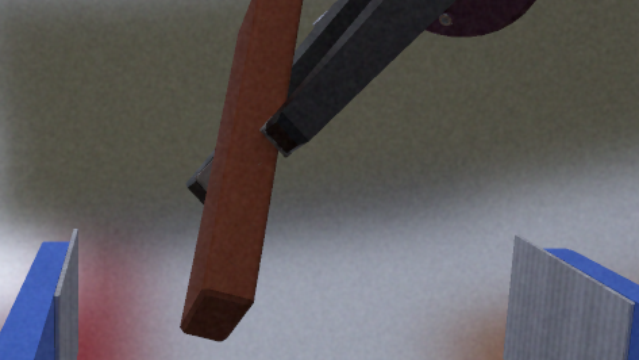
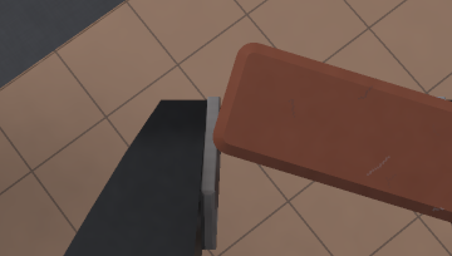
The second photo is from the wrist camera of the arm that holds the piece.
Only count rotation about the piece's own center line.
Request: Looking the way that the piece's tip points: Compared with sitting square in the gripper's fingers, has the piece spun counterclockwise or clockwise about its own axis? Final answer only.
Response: Clockwise

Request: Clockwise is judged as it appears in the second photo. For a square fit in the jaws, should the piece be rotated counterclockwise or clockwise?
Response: Counterclockwise
